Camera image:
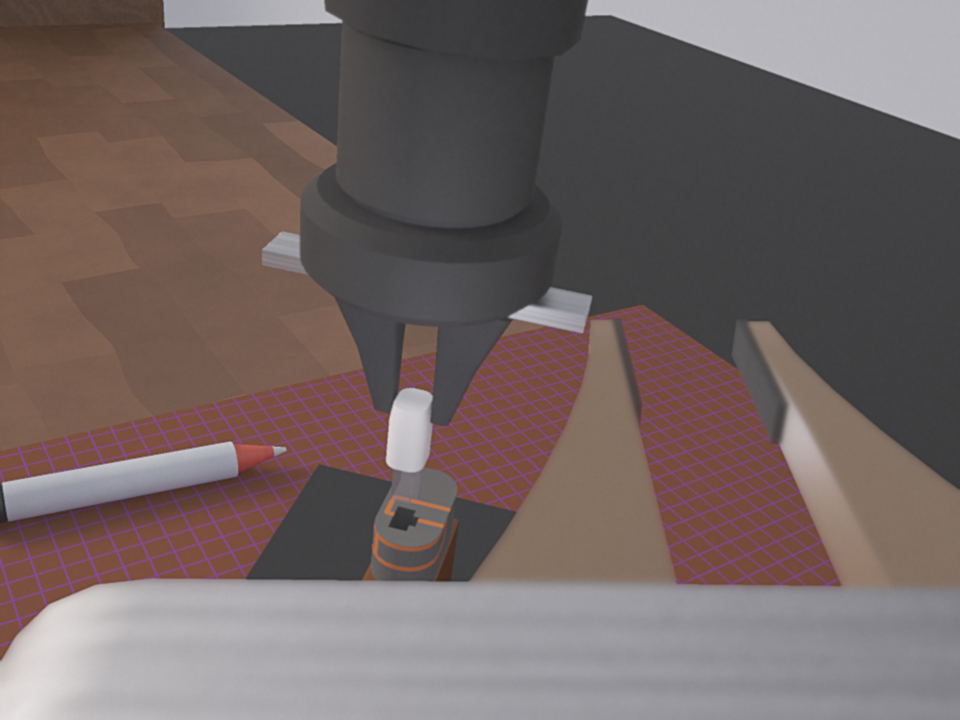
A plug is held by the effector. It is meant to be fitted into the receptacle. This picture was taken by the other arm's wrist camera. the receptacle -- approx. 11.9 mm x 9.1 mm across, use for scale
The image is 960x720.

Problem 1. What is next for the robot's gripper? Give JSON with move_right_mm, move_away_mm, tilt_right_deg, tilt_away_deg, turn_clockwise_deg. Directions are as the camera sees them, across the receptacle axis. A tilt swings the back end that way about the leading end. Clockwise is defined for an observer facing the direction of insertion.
{"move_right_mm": 0.0, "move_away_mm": 0.0, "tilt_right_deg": 0, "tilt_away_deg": 0, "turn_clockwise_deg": 0}
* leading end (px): (404,492)
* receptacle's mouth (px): (402,518)
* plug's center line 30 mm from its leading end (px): (411,422)
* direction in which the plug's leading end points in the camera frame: [-0.12, 0.86, 0.50]
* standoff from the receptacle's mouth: 11.7 mm
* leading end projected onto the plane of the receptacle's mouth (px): (402,518)
